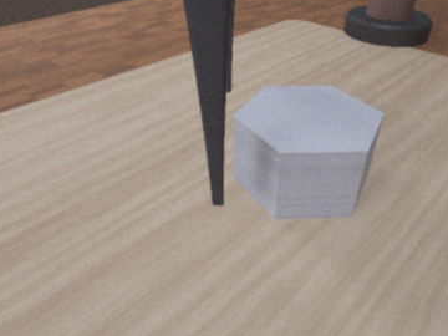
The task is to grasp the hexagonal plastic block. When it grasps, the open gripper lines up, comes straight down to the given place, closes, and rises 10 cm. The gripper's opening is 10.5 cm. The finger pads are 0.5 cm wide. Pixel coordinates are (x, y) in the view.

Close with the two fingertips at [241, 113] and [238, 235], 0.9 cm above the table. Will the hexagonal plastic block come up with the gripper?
No
